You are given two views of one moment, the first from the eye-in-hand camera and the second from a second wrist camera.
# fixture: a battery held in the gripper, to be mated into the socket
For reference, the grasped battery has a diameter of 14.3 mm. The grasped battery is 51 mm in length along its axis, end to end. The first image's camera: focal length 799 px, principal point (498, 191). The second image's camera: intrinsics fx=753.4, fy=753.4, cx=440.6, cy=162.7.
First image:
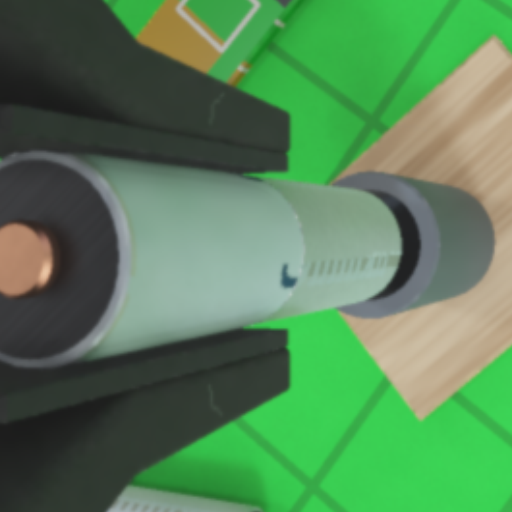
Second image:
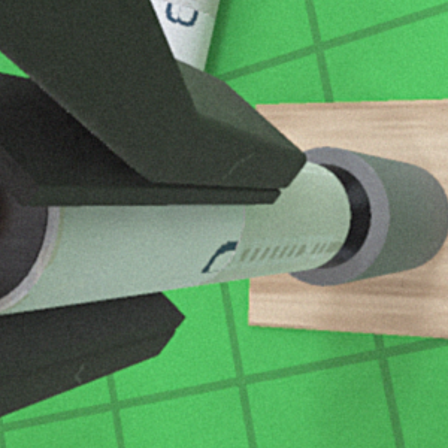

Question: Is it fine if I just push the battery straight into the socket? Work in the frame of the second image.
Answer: Yes. It's lined up and straight, so guide it straight in.
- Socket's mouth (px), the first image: (368, 244)
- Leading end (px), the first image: (348, 245)
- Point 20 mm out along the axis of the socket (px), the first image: (297, 247)
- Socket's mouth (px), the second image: (322, 215)
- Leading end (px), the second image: (301, 215)
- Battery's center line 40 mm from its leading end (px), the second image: (77, 214)
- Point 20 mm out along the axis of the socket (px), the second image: (248, 215)
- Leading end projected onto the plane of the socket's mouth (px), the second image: (322, 215)
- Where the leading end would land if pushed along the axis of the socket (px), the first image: (368, 244)
